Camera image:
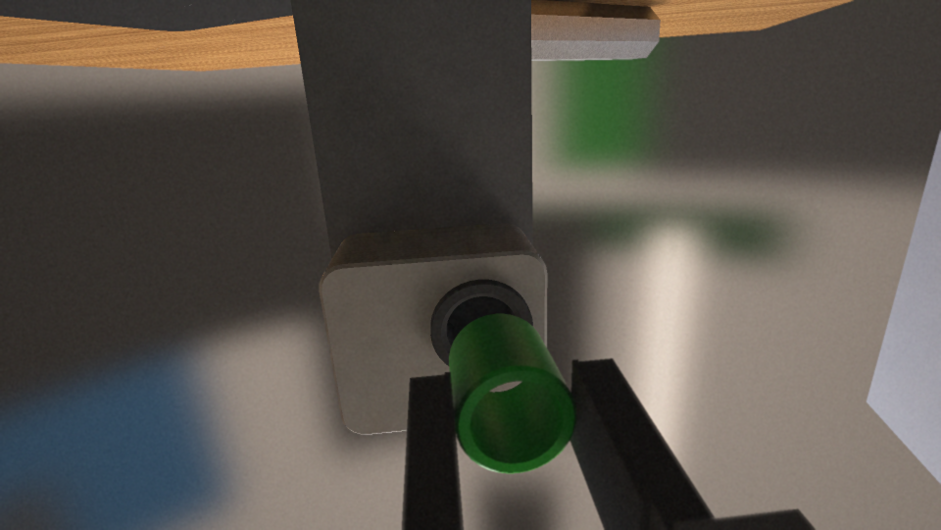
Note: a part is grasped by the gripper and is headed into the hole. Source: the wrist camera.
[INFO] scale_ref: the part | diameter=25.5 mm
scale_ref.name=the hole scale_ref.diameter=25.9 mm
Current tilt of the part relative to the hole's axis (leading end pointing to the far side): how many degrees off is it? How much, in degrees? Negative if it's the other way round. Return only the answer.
4
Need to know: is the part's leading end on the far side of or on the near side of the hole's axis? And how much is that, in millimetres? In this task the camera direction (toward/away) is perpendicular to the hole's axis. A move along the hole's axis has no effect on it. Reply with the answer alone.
15.0 mm to the near side
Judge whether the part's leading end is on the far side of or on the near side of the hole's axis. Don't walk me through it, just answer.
Near side
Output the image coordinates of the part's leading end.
(497, 359)
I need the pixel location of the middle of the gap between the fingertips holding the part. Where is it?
(512, 406)
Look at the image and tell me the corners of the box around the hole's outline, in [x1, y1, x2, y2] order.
[446, 298, 517, 363]
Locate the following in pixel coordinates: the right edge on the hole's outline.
(517, 322)
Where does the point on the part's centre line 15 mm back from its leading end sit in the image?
(506, 389)
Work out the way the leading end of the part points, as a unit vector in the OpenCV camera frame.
[-0.09, -0.27, 0.96]
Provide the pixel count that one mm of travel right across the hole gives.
2.8
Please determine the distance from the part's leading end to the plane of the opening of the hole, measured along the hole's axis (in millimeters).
44.5
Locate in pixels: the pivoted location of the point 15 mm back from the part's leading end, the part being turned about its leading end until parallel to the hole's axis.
(506, 392)
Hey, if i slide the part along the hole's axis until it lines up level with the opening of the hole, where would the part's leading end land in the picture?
(479, 292)
